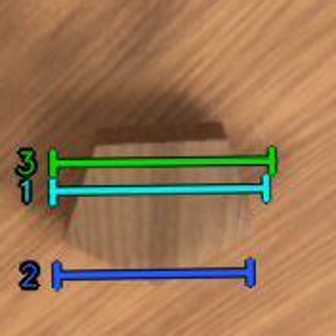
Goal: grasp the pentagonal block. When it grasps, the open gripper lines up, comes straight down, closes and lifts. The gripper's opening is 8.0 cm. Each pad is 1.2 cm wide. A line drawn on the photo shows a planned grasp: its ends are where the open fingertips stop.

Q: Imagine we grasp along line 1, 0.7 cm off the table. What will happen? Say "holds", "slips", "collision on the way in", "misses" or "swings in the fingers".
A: holds
